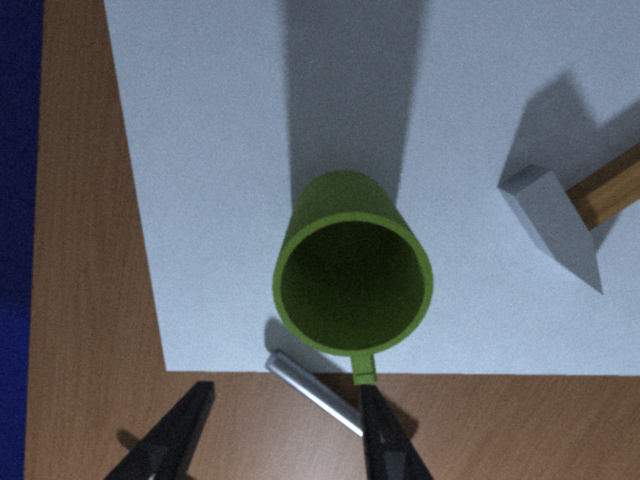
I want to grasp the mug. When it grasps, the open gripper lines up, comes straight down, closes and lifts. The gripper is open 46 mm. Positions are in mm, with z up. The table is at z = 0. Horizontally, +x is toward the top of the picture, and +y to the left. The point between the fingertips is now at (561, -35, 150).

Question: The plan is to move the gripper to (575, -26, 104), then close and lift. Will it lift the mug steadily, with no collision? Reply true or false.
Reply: false

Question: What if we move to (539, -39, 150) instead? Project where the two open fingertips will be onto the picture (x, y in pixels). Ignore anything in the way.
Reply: (232, 443) and (367, 446)

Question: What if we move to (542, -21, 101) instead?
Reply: (217, 348) and (317, 350)

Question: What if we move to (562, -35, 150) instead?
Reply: (214, 388) and (358, 392)

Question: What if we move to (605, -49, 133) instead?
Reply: (259, 242) and (403, 245)
